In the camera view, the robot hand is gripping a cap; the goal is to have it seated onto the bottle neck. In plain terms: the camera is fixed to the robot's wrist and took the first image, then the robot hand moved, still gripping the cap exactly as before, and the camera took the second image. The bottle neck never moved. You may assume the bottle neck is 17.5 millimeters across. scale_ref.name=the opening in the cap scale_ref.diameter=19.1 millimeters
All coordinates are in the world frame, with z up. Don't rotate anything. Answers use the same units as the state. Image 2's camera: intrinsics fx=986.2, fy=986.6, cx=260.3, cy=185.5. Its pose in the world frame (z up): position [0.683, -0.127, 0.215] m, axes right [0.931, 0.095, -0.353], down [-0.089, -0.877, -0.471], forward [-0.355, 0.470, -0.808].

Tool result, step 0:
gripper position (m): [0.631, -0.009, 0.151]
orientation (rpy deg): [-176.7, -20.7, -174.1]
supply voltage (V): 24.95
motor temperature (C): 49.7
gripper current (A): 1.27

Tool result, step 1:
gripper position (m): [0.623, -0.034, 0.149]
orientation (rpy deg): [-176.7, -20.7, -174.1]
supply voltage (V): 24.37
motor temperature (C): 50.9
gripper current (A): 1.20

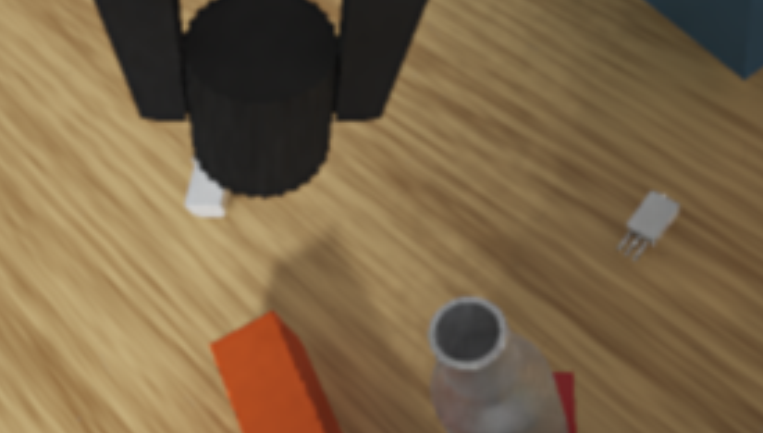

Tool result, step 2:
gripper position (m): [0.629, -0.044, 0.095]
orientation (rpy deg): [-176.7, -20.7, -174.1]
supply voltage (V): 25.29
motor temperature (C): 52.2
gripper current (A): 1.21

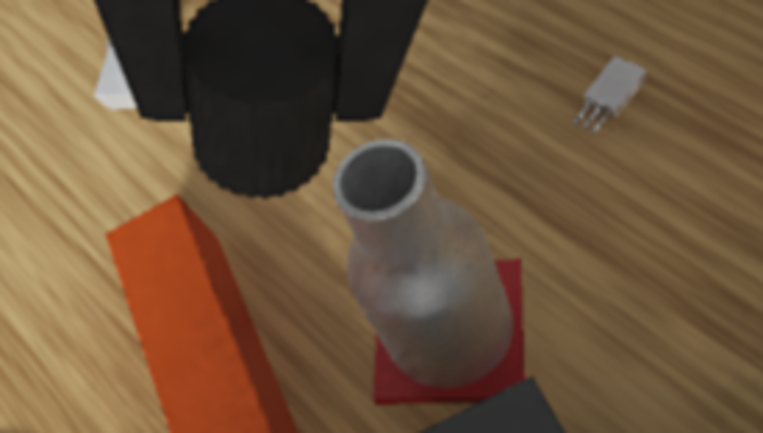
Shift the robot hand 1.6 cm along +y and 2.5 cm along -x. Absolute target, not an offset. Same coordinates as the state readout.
[0.604, -0.028, 0.095]
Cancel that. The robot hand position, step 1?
[0.623, -0.034, 0.149]
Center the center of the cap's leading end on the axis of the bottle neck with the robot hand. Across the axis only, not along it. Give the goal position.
[0.643, -0.039, 0.095]
